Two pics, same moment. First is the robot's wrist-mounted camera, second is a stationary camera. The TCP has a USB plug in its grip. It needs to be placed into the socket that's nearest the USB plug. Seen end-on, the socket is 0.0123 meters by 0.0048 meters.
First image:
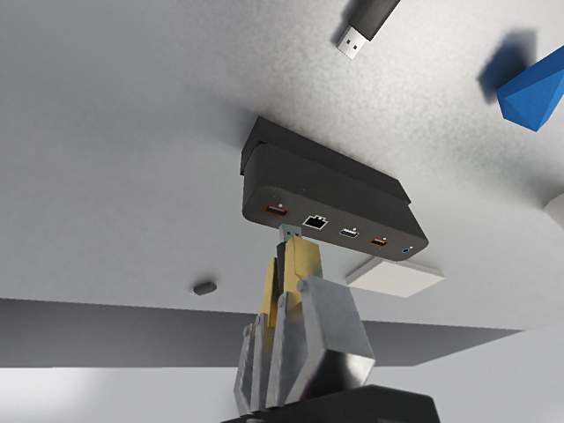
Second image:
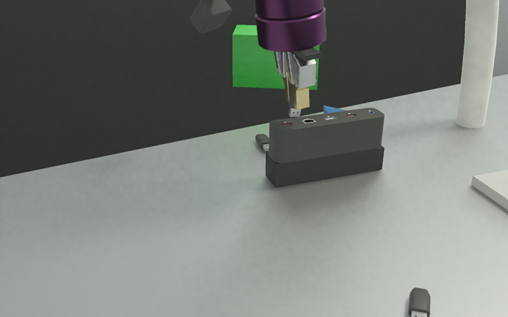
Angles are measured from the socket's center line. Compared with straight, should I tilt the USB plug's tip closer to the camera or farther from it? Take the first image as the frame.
Farther from the camera.

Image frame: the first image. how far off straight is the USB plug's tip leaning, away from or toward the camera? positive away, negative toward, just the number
-10°

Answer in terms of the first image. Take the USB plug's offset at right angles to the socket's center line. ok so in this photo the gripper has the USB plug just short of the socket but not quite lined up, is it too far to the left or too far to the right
too far to the right

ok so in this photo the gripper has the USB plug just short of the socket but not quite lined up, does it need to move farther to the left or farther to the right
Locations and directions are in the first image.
farther to the left

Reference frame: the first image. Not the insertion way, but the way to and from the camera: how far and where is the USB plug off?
4.4 mm too far from the camera

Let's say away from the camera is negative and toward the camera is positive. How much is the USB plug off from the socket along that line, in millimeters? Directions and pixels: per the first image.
-4.4 mm
